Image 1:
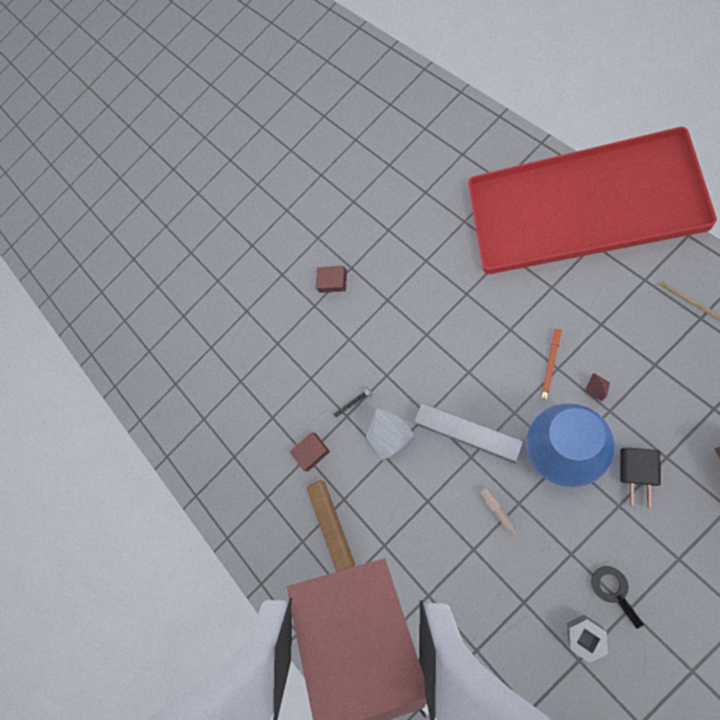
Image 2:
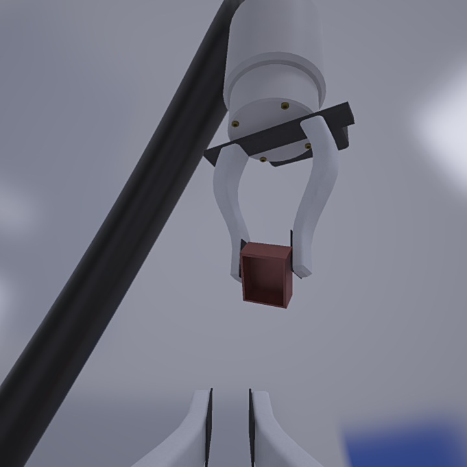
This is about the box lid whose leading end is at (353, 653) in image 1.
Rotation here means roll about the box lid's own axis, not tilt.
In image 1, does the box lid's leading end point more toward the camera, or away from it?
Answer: Away

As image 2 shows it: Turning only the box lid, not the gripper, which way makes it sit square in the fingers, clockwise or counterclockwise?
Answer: Counterclockwise

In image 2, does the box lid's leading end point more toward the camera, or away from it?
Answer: Toward
